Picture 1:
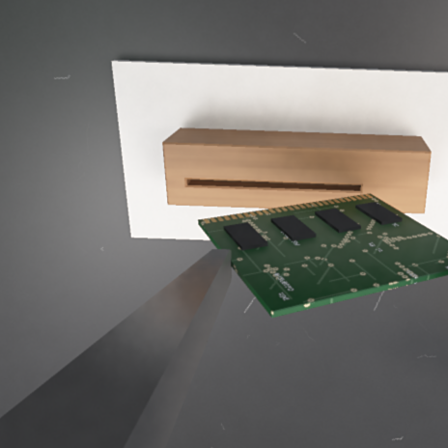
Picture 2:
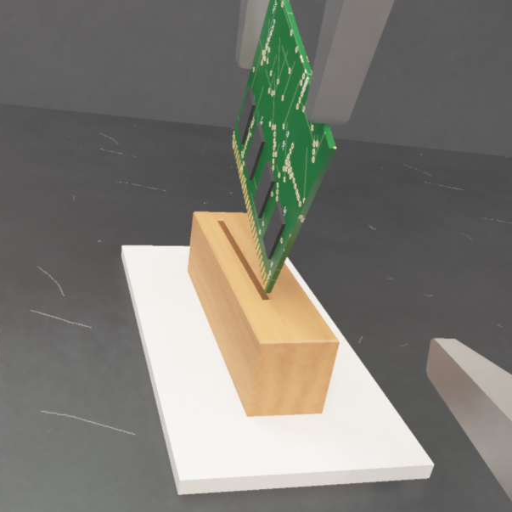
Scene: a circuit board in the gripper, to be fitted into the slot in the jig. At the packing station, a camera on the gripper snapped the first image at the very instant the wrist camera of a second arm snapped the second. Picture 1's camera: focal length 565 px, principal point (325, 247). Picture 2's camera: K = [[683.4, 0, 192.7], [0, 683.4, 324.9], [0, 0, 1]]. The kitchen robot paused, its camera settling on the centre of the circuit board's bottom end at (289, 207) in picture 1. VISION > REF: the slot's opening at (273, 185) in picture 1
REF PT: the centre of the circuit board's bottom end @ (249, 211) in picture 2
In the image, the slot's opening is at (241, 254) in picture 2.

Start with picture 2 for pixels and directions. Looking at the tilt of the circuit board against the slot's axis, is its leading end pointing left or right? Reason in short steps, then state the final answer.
Leading end at (249, 211)
50 mm back along its center line: (297, 73)
If it were straight, that would be at (276, 30)
The difference has a component of 25.0 px right
At about 4.06 px/mm, that's 25.0 / 4.06 = 6.2 mm
Its tail end leans asin(6.2 / 50) = 7° that way, so its leading end points left
So: left
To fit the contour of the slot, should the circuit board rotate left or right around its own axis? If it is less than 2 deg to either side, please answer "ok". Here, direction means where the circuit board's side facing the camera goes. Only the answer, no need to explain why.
ok
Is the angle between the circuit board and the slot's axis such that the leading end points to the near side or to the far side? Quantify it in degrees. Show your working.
If it were straight, the circuit board would be seen about 70° from end-on
It's seen about 43° from end-on
Its tail end leans 70 - 43 = 27° to the near side, so its leading end points to the far side
So: far side, 27 deg
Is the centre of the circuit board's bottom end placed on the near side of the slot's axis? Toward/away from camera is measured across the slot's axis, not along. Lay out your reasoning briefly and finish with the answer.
Picture 2: leading end at (249, 211), slot at (241, 254)
Picture 1: leading end at (289, 207), slot at (273, 185)
Let g be the gap along the axis, d the offset away from picture 2's camera, and s the offset to the right in picture 2
s ≈ 0.5 mm
In picture 2 it looks 12.8 mm out along the axis: 0.91 g + 0.4 d = 12.8
In picture 1 it looks 6.8 mm across the axis (right is positive): -1.0 d + 0.01 s = 6.8
Solving: g = 17.1 mm, d = -6.8 mm
So: yes
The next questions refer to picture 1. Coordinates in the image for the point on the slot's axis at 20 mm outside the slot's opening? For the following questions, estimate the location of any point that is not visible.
(267, 205)
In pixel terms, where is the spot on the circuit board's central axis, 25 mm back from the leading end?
(327, 238)
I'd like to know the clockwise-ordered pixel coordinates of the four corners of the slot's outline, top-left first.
(187, 179), (360, 185), (359, 191), (187, 185)
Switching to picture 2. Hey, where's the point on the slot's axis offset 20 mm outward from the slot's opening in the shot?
(250, 194)
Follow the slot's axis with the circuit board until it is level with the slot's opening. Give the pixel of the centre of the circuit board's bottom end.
(241, 263)
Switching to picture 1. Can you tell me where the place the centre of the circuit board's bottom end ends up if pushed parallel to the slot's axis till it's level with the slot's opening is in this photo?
(293, 190)
